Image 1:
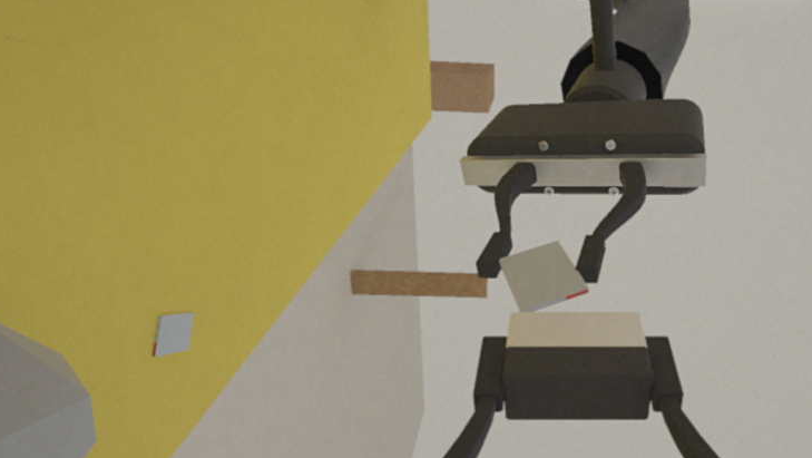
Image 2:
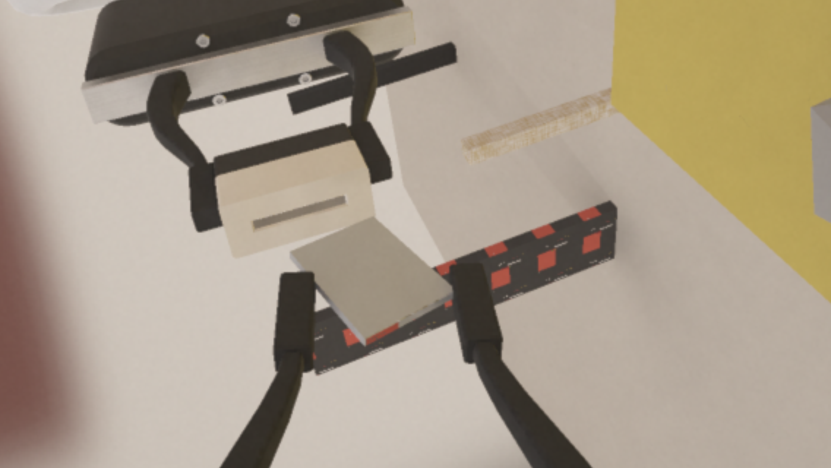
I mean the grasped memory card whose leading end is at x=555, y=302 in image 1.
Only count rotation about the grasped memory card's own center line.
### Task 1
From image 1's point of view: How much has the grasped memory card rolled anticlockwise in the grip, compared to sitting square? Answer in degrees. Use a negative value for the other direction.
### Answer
1
